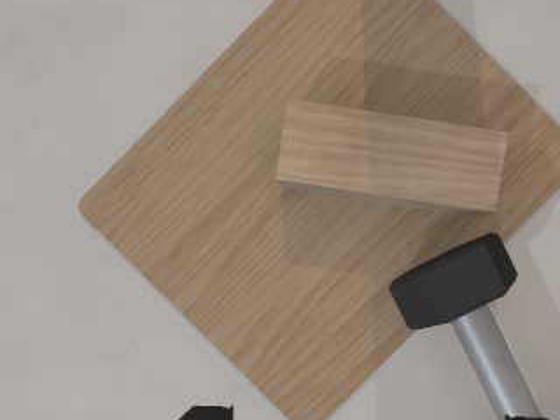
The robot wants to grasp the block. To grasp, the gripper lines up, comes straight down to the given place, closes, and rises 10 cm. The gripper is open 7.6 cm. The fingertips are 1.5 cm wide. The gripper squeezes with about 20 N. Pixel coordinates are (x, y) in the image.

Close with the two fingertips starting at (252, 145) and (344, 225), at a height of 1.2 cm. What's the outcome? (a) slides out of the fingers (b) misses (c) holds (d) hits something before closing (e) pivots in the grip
a
